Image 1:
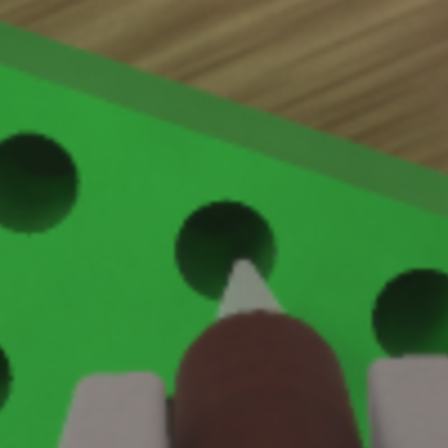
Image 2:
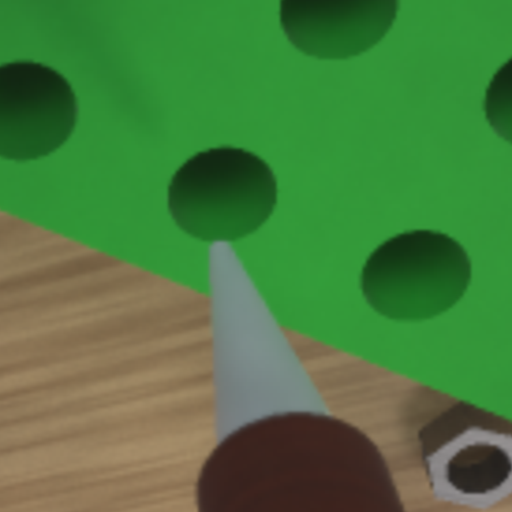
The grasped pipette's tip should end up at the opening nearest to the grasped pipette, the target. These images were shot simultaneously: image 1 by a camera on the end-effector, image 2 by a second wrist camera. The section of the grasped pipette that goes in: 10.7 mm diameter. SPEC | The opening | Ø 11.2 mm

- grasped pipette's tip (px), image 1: (243, 270)
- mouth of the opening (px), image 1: (225, 251)
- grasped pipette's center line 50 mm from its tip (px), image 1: (264, 431)
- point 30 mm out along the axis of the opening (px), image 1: (236, 313)
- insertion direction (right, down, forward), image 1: [0.01, -0.04, 1.00]
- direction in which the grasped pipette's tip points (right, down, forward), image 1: [0.02, -0.09, 1.00]
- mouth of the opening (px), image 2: (222, 195)
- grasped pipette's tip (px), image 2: (220, 250)
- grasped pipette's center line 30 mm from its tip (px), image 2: (269, 414)
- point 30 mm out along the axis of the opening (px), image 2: (261, 351)
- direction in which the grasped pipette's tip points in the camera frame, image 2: [0.08, -0.45, 0.89]
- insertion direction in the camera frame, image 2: [0.09, -0.49, 0.87]
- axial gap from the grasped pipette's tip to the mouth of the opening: 0.012 m
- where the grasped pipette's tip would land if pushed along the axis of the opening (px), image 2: (207, 196)
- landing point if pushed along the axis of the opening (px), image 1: (239, 248)
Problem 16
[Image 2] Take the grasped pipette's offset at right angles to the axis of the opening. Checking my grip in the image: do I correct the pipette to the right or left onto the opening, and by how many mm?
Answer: Right, 1 mm
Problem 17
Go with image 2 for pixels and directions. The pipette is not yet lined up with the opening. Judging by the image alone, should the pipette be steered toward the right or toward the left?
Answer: Toward the right
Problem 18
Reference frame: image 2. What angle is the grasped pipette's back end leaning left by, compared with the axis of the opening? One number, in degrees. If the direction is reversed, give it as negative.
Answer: -2
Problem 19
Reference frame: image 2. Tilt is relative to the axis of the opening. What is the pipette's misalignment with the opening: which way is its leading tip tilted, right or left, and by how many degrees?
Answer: Left, 2 degrees
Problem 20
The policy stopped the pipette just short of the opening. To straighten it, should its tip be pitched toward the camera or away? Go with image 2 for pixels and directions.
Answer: Its tip should be pitched toward the camera.
